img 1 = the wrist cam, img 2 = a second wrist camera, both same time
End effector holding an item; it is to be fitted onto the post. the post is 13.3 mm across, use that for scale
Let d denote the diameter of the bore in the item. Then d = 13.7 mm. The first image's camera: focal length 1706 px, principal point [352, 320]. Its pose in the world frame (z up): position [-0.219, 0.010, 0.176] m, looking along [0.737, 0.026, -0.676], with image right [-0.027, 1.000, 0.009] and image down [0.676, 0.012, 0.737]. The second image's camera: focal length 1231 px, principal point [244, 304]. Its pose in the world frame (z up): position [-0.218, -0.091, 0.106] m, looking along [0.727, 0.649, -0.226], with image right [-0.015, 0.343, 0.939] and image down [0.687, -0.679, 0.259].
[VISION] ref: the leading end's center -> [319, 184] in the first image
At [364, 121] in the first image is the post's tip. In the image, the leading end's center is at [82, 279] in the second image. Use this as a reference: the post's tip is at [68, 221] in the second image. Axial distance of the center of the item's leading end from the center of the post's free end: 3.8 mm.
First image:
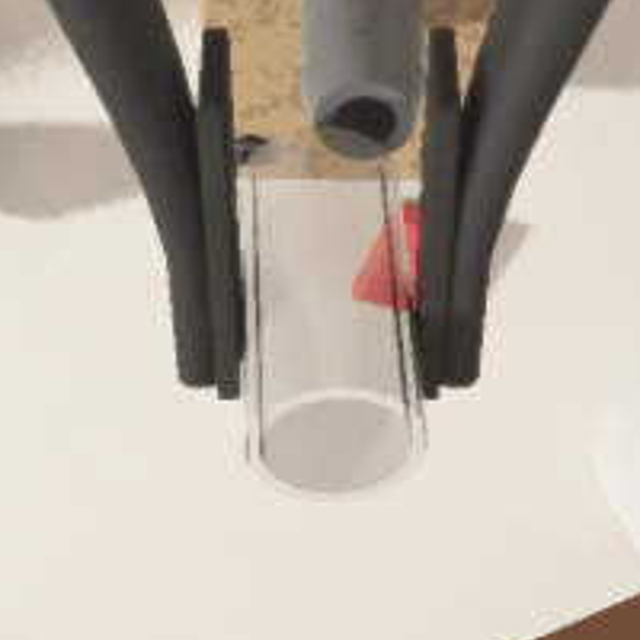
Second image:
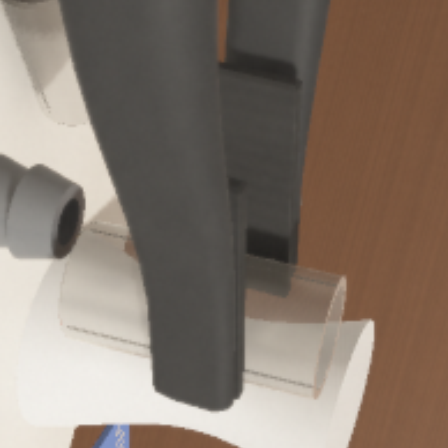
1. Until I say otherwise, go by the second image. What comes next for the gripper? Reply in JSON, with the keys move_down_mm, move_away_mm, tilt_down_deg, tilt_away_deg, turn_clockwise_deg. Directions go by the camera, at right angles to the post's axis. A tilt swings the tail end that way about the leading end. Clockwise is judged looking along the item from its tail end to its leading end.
{"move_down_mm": -7.0, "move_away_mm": -0.9, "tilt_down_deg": 2, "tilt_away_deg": -2, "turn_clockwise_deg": 0}
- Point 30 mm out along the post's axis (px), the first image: [369, 340]
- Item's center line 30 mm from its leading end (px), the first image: [333, 410]
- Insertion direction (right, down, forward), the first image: [-0.01, -0.74, 0.68]
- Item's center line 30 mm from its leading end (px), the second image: [297, 330]
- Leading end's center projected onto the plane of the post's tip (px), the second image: [57, 272]
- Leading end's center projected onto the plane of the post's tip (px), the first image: [319, 160]

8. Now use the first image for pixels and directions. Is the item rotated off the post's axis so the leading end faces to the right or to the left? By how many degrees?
Left, 3°
